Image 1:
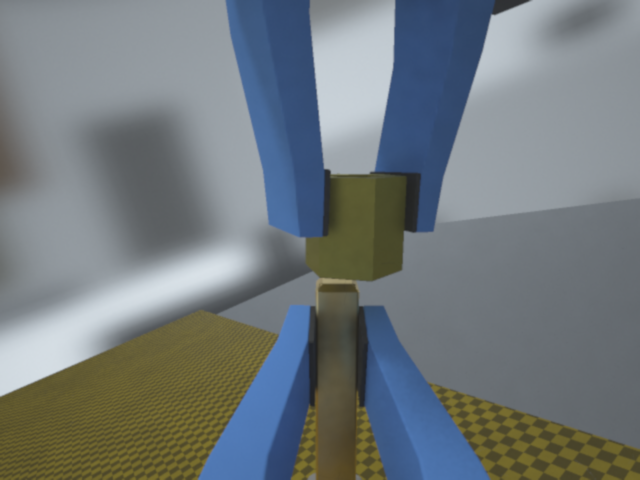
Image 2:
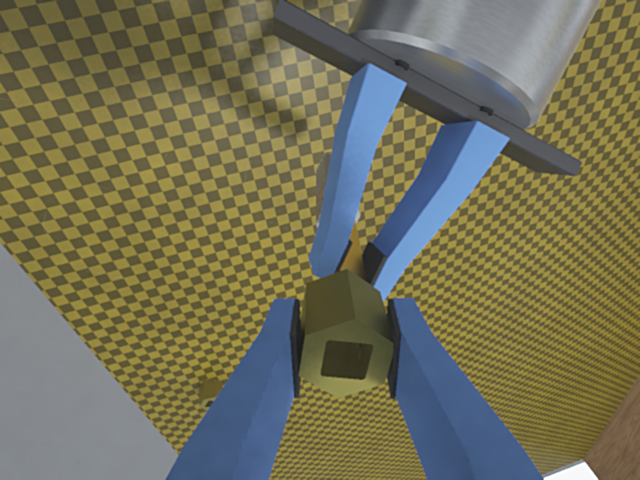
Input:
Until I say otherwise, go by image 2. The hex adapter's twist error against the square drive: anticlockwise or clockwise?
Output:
The twist error is anticlockwise.
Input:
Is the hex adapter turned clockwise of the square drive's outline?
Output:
No.
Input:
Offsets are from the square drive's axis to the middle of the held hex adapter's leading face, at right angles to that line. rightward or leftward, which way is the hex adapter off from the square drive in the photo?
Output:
leftward
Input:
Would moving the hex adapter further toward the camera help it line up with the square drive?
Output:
No
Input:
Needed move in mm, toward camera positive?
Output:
-4.1 mm
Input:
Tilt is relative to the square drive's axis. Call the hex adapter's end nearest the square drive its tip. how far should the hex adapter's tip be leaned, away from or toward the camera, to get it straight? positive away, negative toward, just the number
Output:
-2°
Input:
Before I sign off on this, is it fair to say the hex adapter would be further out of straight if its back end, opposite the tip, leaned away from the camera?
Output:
No
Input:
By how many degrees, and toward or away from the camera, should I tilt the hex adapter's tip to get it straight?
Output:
2 degrees, toward the camera.
